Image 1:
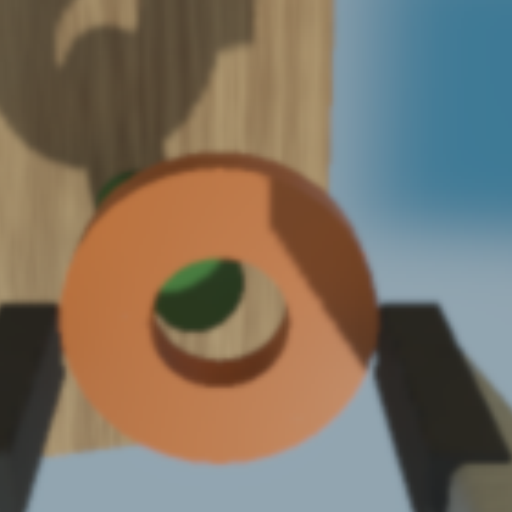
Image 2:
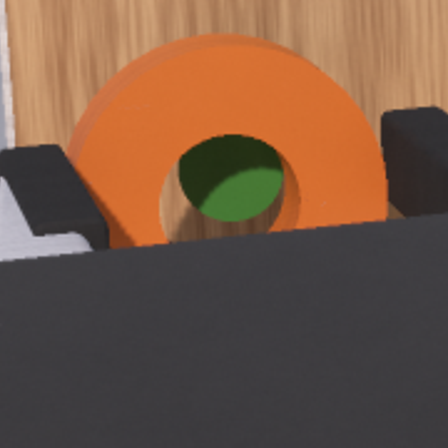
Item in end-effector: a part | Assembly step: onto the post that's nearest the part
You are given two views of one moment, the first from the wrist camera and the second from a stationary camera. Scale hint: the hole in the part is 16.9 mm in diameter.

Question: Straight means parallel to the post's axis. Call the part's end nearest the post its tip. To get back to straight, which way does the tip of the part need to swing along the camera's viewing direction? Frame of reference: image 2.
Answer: Toward the camera
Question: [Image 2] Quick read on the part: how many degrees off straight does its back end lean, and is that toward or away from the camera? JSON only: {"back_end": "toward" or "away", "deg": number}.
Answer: {"back_end": "toward", "deg": 7}
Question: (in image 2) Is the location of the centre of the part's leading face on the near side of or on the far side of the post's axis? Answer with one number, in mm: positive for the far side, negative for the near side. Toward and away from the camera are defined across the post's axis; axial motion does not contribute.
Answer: 0.9
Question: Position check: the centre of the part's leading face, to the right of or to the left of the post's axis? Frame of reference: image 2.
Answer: left
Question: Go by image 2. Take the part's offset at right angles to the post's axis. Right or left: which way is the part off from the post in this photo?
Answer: It's off to the left.
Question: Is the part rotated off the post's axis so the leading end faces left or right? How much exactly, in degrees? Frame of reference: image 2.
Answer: 14 deg left
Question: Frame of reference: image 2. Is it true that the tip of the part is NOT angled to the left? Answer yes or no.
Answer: no
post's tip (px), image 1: (198,287)
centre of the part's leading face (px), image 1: (219,298)
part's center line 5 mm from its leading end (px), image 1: (219,313)
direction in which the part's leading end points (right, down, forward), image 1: [0.00, -0.39, 0.92]
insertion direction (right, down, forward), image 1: [-0.28, -0.35, 0.90]
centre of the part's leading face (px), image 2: (216,188)
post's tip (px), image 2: (230,170)
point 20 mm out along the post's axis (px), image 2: (215,215)
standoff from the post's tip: 6.2 mm
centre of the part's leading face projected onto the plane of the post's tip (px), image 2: (221,174)
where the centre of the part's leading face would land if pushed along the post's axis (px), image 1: (206,282)
